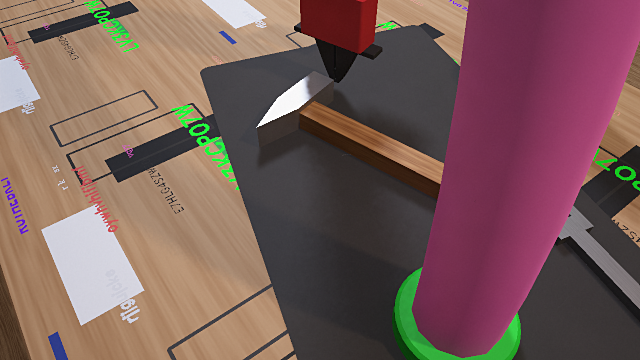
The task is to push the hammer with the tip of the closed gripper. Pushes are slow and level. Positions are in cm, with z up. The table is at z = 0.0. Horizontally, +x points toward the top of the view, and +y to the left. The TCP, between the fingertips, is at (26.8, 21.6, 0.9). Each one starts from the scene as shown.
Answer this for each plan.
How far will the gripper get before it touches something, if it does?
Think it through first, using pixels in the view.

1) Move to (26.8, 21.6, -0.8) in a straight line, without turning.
Path of the gripper's tip: (335, 80) to (335, 92)
Height above the table: 0.9 cm to -0.8 cm
After 1.0 cm, a finger hits the table at (337, 86).
Answer: About 1.0 cm

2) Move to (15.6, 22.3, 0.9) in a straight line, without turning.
Path of the gripper's tip: (335, 80) to (330, 147)
Height above the table: 0.9 cm to 0.9 cm
After 2.2 cm, a finger hits the hammer at (323, 75).
Answer: About 2.2 cm
